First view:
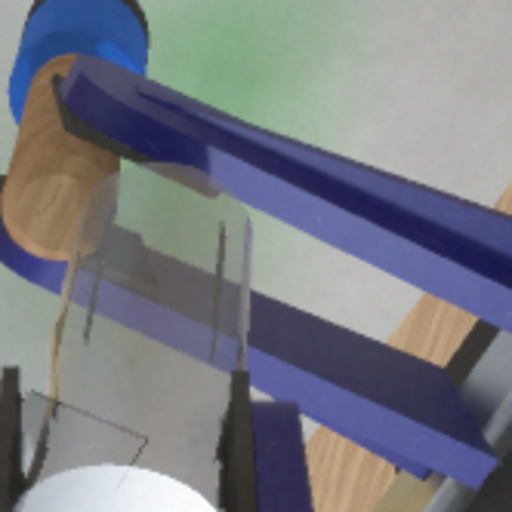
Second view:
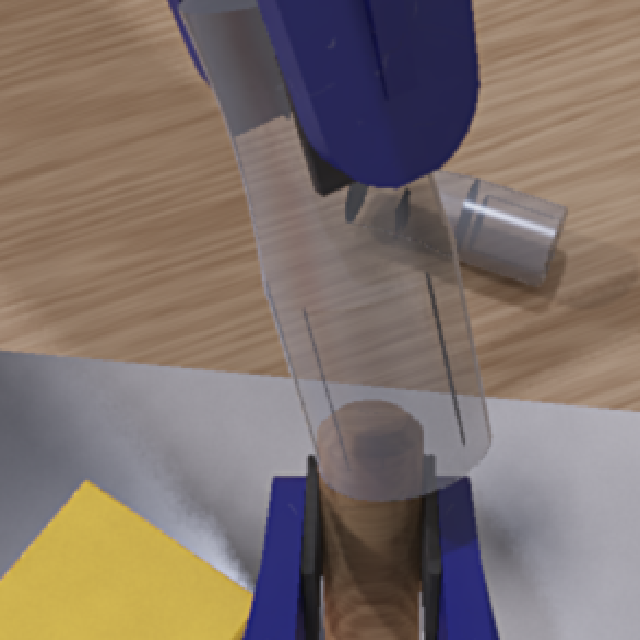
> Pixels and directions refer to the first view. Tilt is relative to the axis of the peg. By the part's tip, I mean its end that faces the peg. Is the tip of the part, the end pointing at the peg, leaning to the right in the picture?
Yes
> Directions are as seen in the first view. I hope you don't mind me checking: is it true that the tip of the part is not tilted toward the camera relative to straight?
No
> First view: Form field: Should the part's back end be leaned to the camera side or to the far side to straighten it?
The back end should be leaned 12° to the camera side.
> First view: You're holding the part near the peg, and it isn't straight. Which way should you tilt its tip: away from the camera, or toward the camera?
away
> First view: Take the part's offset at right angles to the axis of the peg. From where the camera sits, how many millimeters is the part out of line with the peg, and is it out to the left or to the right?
12.5 mm, to the right
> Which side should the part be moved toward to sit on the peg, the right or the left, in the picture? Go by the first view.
left
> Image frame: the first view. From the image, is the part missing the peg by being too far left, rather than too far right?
No
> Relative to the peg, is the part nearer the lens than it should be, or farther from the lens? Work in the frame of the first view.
Farther
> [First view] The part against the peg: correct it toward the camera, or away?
toward the camera
